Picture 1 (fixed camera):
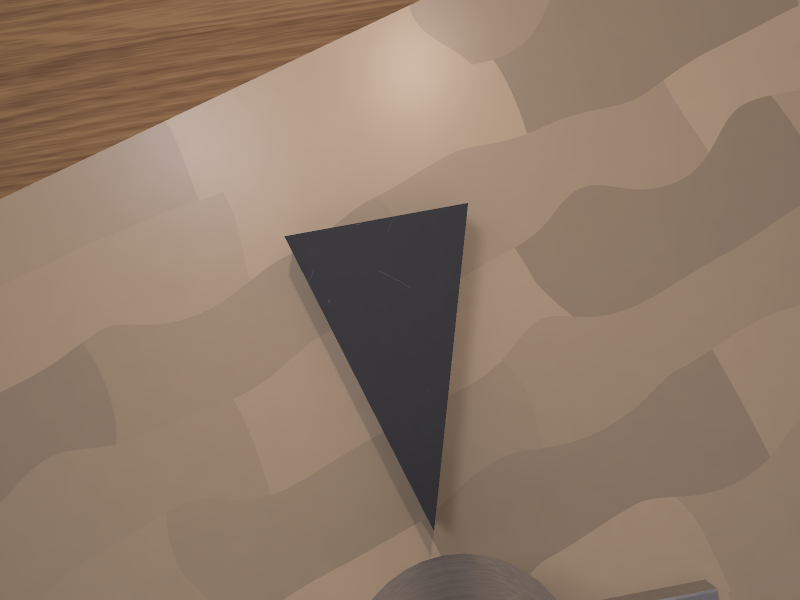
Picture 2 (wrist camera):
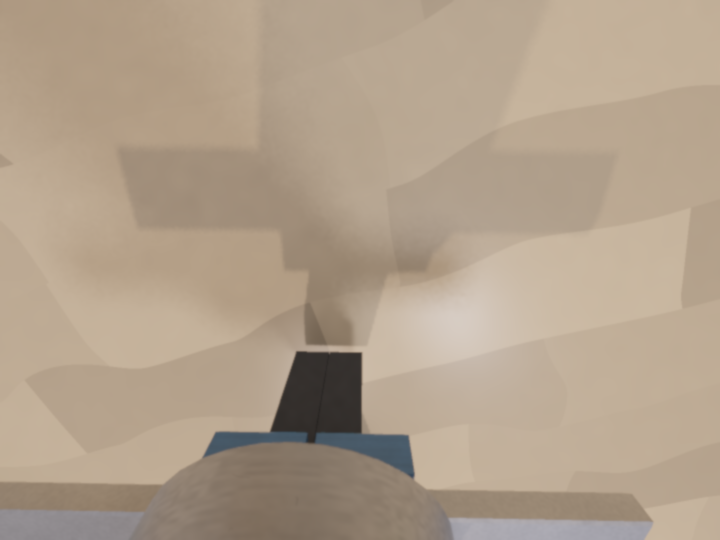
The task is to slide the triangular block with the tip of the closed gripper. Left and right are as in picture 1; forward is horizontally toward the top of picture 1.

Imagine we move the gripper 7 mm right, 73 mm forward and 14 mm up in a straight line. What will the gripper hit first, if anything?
The triangular block
